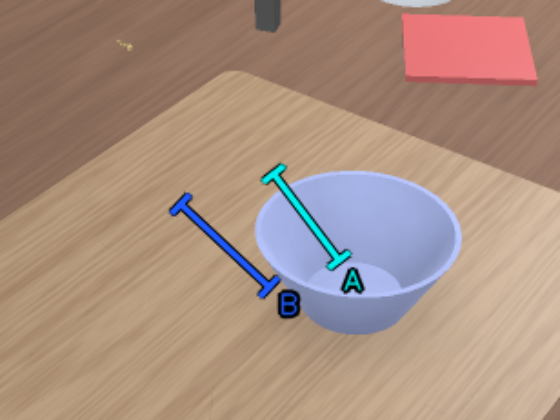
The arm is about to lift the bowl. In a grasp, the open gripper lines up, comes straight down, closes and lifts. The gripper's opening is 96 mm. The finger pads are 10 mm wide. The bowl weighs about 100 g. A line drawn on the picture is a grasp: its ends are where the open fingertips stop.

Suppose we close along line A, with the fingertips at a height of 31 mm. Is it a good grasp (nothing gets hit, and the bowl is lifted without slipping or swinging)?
No
